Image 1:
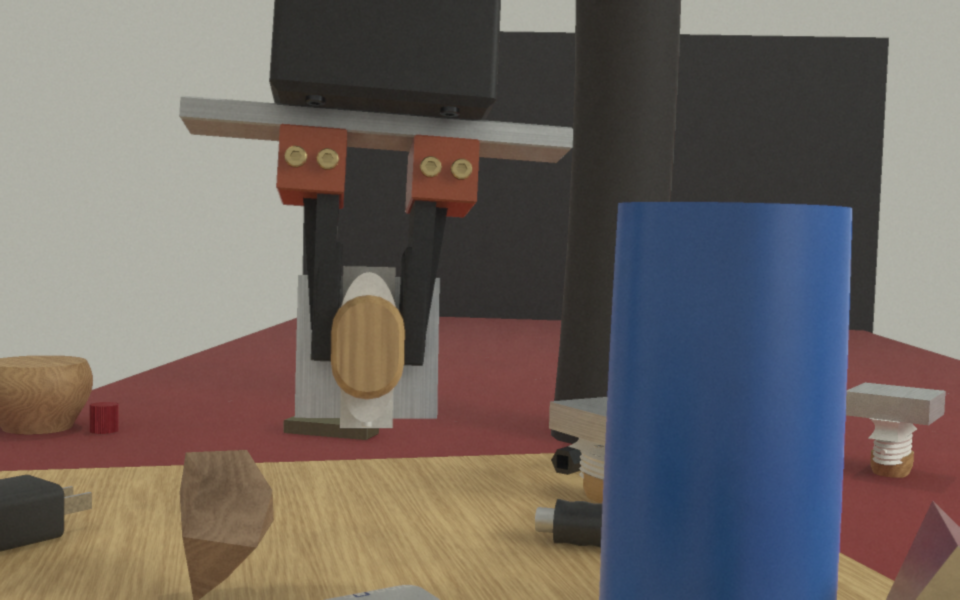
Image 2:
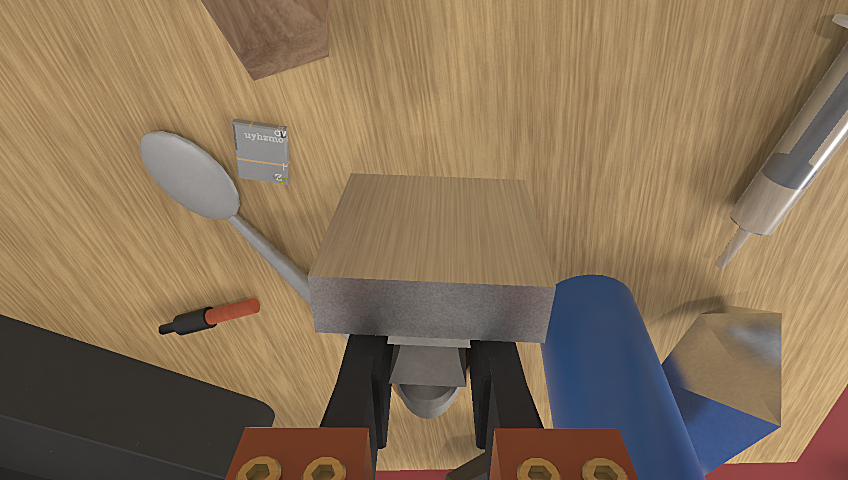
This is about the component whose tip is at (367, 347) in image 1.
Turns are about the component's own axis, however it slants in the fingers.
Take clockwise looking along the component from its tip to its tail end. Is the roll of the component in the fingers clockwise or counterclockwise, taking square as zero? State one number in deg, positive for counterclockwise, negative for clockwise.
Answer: 2
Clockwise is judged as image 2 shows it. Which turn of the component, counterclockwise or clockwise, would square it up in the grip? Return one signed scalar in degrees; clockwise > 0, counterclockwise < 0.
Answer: -2
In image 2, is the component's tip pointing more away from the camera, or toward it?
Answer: away
